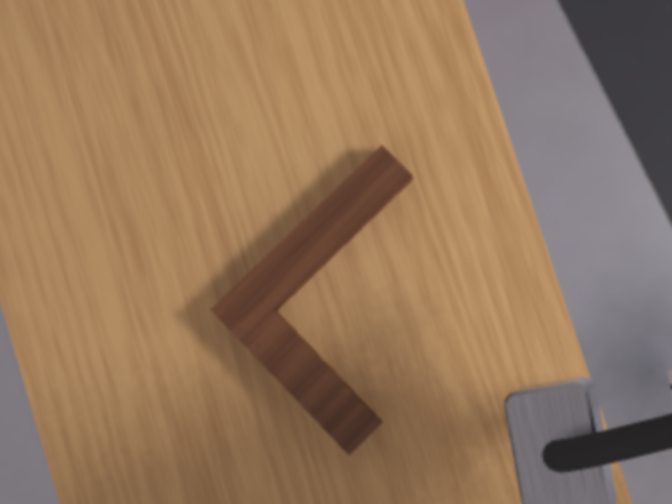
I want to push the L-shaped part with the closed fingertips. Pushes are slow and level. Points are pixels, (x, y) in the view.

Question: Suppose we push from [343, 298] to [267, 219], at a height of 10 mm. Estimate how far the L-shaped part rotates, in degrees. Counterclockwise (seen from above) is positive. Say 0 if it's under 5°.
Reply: 17
